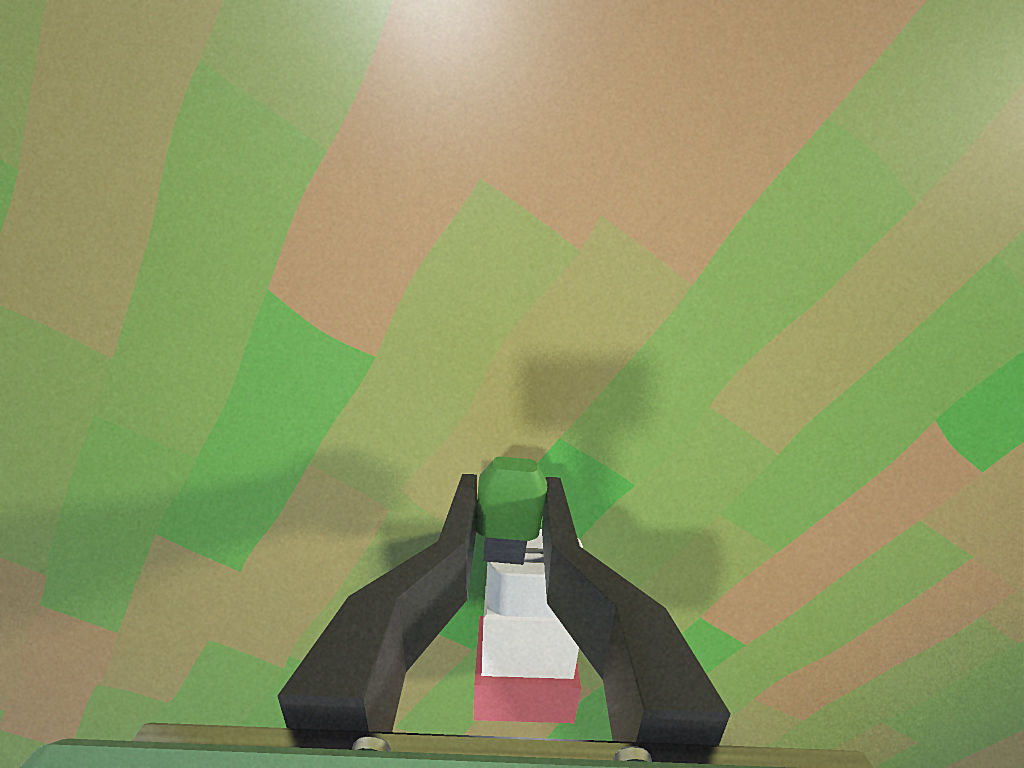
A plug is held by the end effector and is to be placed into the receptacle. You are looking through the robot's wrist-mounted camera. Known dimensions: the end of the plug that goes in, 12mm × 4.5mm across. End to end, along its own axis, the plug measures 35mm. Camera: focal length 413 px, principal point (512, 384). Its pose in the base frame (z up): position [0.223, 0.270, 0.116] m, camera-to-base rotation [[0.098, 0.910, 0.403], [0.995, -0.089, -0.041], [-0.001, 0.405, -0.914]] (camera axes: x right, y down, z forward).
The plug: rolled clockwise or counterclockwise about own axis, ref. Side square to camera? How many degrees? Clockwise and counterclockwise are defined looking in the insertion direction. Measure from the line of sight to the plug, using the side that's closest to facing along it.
counterclockwise, 4°

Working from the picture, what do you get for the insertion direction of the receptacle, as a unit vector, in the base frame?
[0.99, -0.15, 0.00]

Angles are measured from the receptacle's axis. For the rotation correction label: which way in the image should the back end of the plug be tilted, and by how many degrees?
Left, 3°

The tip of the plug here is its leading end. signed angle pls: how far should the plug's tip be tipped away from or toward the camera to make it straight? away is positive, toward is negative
-4°

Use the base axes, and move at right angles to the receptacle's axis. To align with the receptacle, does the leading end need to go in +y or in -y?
+y

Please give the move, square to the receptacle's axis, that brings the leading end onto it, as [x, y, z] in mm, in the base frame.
[1.3, 9.0, -9.4]

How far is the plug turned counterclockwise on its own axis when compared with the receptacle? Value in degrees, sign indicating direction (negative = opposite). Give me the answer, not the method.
-1

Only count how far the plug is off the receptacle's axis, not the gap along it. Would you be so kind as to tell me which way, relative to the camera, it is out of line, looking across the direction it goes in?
Toward the camera

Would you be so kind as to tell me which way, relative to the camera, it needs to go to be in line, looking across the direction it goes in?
Away from the camera

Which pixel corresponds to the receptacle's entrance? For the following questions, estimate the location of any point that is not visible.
(530, 555)

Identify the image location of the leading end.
(503, 557)

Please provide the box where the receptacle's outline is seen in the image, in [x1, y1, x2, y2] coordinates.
[511, 548, 551, 562]

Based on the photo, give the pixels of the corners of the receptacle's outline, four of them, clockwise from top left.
(511, 548), (549, 549), (551, 562), (511, 561)

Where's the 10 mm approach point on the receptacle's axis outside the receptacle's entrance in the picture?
(533, 531)

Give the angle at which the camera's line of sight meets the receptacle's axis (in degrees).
44°

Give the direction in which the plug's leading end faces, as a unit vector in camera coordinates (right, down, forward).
[-0.10, 0.88, 0.46]

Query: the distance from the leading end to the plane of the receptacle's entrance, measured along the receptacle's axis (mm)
9 mm

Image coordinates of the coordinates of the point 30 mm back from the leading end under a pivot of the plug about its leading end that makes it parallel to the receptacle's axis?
(508, 473)

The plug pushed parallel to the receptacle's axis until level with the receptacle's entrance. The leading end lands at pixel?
(502, 578)
